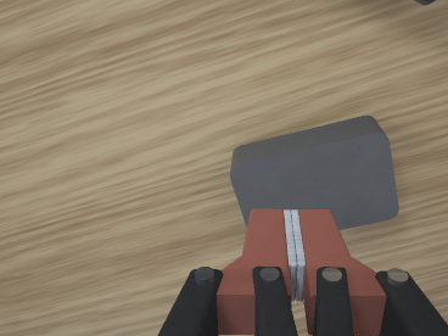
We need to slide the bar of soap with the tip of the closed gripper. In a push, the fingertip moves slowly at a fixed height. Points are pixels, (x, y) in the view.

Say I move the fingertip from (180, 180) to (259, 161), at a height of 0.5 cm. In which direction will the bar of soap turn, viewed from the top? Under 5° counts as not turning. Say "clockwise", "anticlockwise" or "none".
clockwise
